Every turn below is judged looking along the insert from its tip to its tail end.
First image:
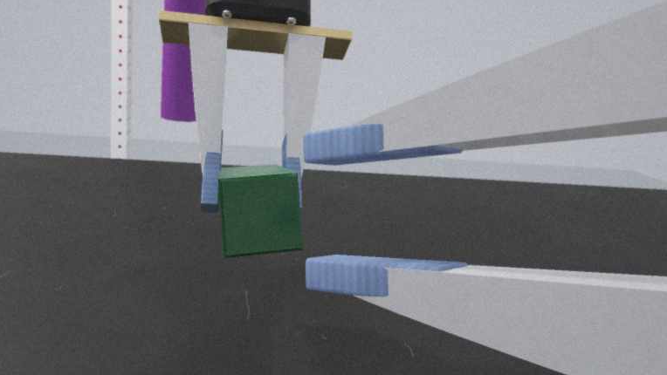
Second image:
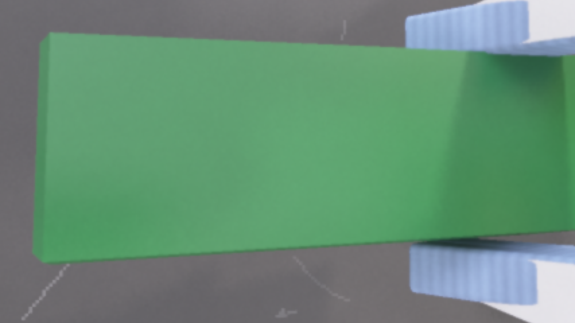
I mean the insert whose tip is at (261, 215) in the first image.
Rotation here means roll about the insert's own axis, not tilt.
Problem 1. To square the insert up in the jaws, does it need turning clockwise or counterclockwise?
clockwise
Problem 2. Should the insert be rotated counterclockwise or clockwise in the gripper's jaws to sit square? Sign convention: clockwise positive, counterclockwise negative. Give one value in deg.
8
